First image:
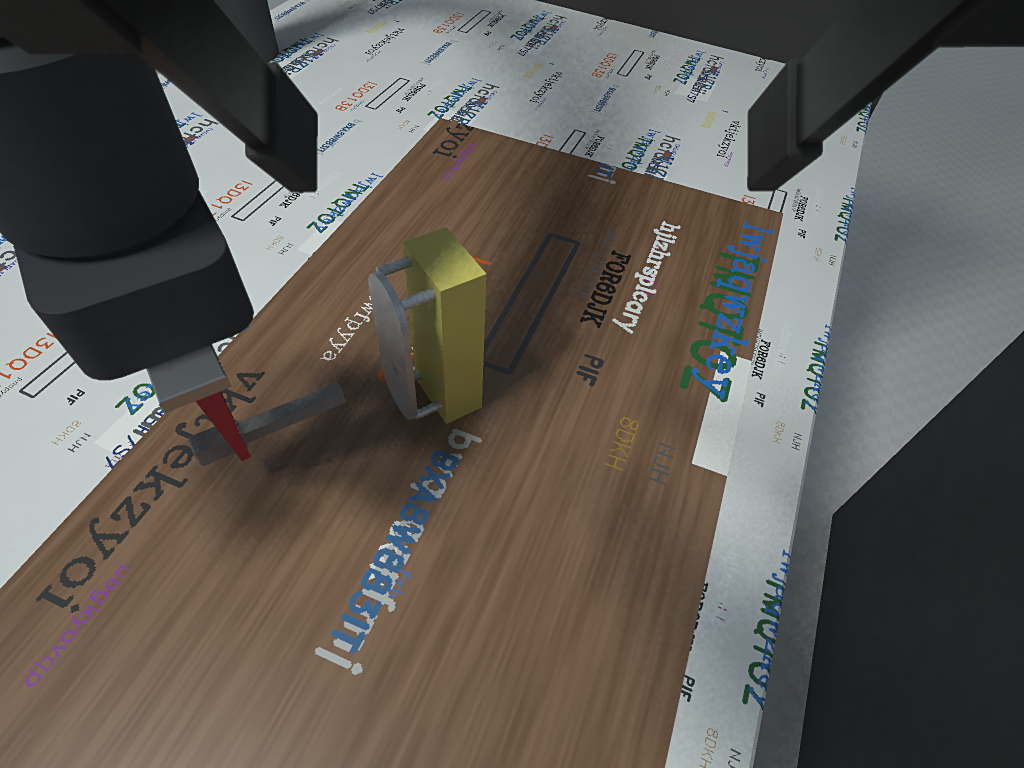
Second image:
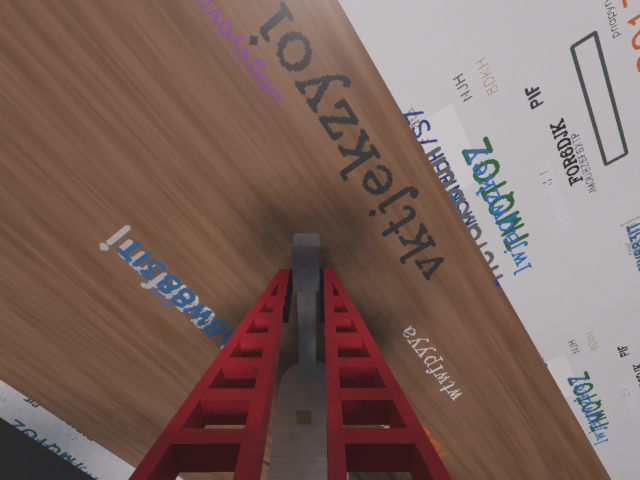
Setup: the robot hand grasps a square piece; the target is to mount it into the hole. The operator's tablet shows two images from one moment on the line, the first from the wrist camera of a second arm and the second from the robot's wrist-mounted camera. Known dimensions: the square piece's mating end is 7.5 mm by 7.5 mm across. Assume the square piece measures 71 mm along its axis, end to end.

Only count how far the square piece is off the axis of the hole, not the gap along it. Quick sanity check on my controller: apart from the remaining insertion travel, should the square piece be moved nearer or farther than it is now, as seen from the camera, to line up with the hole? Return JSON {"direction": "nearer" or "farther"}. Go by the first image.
{"direction": "nearer"}
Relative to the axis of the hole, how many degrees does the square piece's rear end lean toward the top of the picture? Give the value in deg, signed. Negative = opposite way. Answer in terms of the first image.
1
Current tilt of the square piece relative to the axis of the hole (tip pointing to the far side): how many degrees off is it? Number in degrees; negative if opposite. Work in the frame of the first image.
1
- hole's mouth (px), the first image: (395, 369)
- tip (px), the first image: (342, 392)
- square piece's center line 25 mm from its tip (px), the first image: (292, 412)
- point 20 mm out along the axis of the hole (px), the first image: (358, 385)
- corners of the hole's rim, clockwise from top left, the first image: (391, 359), (398, 370), (399, 379), (392, 369)
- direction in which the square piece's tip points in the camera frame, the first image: [0.84, -0.38, 0.38]
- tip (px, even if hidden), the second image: (307, 370)
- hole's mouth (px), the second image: (303, 417)
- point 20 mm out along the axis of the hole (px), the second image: (303, 388)
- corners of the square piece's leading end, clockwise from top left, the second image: (301, 365), (314, 365), (314, 376), (300, 376)
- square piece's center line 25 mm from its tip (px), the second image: (307, 330)
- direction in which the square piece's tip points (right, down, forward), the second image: [0.00, 0.90, 0.43]
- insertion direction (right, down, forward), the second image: [0.00, 0.91, 0.41]
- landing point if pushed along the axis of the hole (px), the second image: (308, 411)
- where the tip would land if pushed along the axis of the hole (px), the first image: (394, 370)
